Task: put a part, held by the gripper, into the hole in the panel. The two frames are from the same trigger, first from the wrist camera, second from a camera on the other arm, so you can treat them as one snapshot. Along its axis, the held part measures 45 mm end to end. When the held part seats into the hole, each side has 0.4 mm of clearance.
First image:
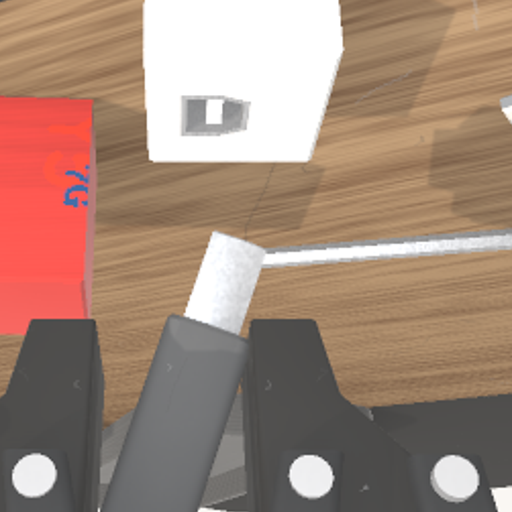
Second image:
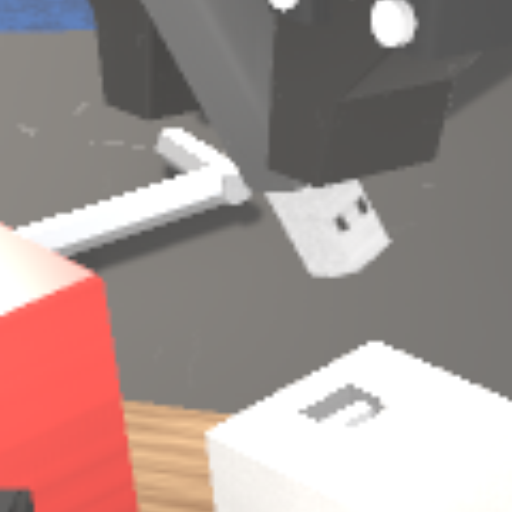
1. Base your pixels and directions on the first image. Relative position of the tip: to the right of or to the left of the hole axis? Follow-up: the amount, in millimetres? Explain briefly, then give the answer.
Tip at (239, 244), hole at (214, 116)
Gap along the axis ≈ 20.6 mm
Pushed straight in, it lands at (235, 113)
Its miss has a component of 20.9 px to the right
Scale that way ≈ 7.02 px/mm
Offset = 20.9 / 7.02 = 3.0 mm
Answer: 3.0 mm right
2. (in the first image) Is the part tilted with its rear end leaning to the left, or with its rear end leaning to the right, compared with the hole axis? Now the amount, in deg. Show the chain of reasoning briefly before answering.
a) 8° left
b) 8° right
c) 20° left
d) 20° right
Tip at (239, 244)
30 mm back along its center line: (165, 463)
If it were straight, that would be at (247, 474)
The difference has a component of 83.0 px to the left
At about 8.16 px/mm, that's 83.0 / 8.16 = 10.2 mm
Its rear end leans asin(10.2 / 30) = 20° that way, so its tip points to the right
Answer: c
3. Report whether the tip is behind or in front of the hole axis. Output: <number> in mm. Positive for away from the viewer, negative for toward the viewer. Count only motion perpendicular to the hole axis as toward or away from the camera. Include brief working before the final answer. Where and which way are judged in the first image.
The first image: tip at (239, 244), hole at (214, 116)
The second image: tip at (355, 257), hole at (346, 408)
Let g be the gap along the axis, d the offset away from the first image's camera, and s the offset to the right in the first image
s ≈ 3.0 mm
In the first image it looks 17.0 mm out along the axis: 0.84 g + 0.54 d - 0.01 s = 17.0
In the second image it looks 16.8 mm out along the axis: 0.86 g - 0.37 d - 0.36 s = 16.8
Solving: g = 20.6 mm, d = -0.5 mm
Answer: -0.5
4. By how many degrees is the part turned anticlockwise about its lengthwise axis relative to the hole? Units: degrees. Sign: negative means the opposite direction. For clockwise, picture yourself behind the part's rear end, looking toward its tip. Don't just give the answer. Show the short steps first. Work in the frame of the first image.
Across its tip, its midline runs from (213, 235) to (265, 253)
Matched to the hole, that would run from (213, 235) to (265, 253)
So it's rolled about 0°
Answer: 0
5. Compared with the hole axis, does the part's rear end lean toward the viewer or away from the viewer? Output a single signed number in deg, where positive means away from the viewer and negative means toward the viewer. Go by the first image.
+13
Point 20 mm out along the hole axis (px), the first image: (217, 242)
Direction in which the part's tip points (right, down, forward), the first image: [0.33, -0.93, 0.17]
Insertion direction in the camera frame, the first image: [0.00, -0.91, 0.41]
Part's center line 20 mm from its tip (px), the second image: (271, 103)
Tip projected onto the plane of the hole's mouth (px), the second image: (368, 414)
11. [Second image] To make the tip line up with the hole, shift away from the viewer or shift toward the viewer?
Away
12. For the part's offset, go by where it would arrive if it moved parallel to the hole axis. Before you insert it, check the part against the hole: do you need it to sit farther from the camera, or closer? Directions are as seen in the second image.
Farther
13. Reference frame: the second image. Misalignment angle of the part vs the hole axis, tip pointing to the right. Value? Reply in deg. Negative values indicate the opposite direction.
+23
